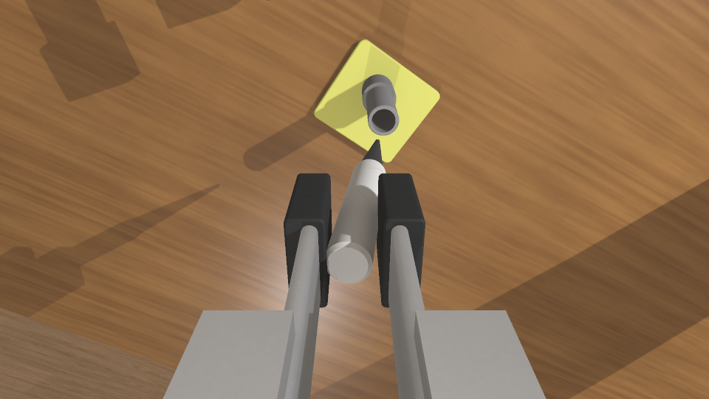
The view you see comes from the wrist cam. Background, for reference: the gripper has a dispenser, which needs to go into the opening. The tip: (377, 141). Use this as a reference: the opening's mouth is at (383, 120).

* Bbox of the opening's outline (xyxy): [371, 109, 395, 132]
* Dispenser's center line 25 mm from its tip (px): (372, 160)
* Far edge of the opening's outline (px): (385, 132)
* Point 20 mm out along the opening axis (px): (386, 134)
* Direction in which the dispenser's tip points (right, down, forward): [0.12, -0.42, 0.90]
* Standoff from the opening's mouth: 16.8 mm
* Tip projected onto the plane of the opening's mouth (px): (375, 129)
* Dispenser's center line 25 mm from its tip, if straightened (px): (380, 162)
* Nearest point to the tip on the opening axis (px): (385, 132)
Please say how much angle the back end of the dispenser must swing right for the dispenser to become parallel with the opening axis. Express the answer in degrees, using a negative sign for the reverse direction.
6
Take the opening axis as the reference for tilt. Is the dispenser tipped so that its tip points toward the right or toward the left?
Its tip points toward the right.
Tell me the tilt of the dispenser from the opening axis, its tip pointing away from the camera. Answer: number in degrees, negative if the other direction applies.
3
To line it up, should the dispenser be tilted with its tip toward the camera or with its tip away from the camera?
Tilt it 3° with its tip toward the camera.
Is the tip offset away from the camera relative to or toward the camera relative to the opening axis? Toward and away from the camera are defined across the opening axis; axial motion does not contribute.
Away
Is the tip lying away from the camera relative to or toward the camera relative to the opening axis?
Away
